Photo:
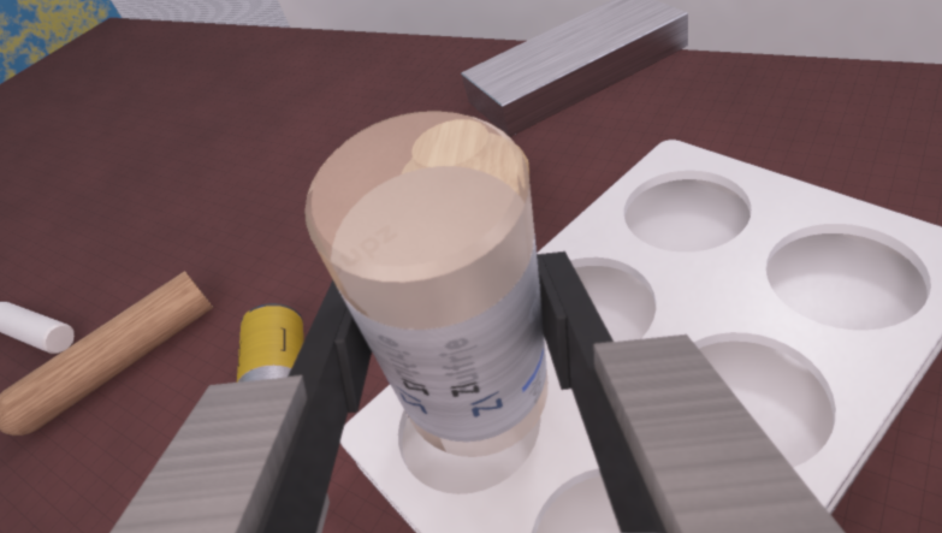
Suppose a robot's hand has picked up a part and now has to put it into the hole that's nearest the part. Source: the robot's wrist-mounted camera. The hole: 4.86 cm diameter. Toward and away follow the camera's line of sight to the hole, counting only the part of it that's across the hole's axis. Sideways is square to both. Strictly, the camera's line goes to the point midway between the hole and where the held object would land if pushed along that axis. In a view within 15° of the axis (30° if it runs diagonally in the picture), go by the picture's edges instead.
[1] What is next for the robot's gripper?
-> Tilt the part's upper end 2 deg to the left and 10 deg further from the camera, pivoting on its leading end. Move the part 0.0069 m to the left. Then guide it straight in.
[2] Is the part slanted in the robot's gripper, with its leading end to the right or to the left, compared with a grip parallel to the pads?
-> Right
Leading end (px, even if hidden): (475, 387)
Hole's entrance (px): (467, 422)
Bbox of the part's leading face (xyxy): [411, 330, 541, 452]
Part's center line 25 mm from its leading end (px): (464, 349)
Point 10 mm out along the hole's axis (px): (460, 406)
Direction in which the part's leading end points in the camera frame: [0.14, 0.61, 0.78]
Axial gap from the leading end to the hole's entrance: 0.0156 m
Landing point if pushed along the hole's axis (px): (486, 413)
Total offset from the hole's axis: 0.0069 m
